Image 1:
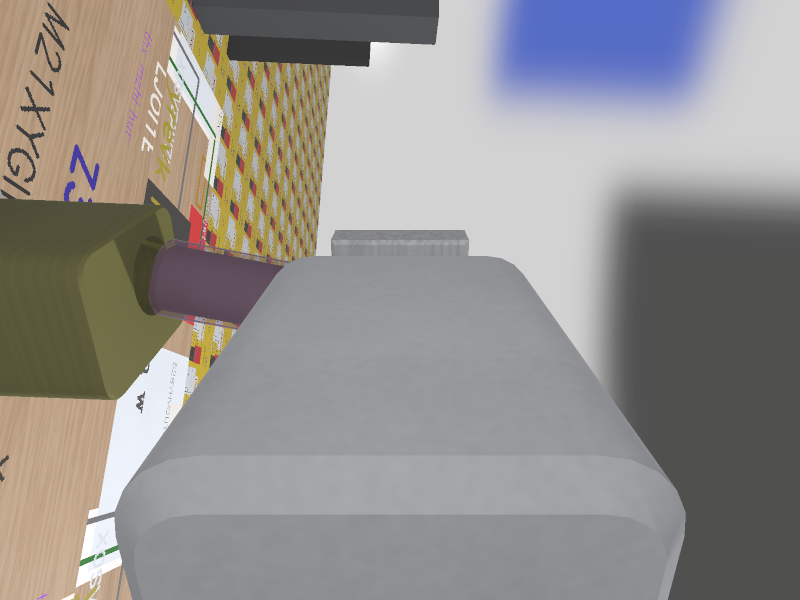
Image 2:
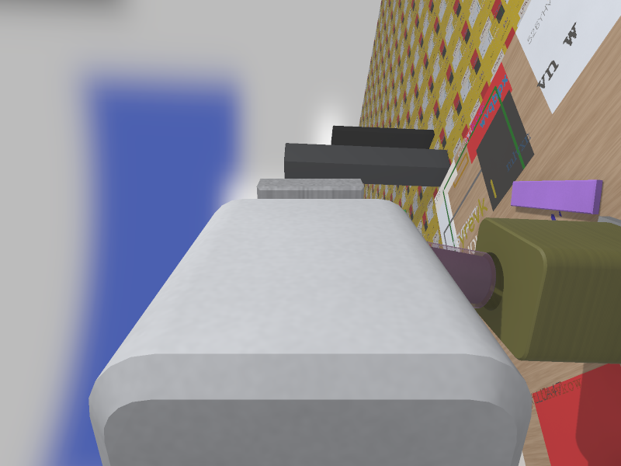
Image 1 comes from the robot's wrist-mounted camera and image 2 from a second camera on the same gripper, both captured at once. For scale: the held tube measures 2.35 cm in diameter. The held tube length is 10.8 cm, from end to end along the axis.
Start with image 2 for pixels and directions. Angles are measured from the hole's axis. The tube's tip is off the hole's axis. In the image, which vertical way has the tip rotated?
Down

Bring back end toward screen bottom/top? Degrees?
Toward screen bottom, 8°

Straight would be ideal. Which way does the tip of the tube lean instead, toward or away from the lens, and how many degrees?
Away from the lens, 5°

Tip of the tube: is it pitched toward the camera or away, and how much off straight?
Away, 5°
